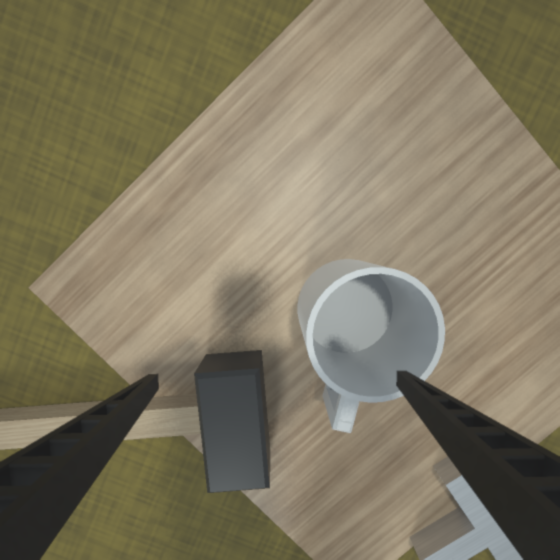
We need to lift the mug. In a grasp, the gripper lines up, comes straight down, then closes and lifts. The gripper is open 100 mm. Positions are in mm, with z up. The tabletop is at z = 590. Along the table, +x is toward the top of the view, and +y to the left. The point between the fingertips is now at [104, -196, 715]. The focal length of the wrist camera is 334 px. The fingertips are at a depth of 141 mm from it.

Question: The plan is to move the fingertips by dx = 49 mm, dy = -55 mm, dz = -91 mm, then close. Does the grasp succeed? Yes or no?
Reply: No

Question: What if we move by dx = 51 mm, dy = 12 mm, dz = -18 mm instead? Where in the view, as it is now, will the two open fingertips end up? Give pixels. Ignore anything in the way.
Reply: [141, 256] and [360, 254]

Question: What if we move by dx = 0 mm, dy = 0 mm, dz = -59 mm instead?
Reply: [193, 339] and [361, 337]

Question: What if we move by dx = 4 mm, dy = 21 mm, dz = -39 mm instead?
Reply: [143, 344] and [331, 341]

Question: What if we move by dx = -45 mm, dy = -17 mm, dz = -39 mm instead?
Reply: [218, 429] and [399, 426]
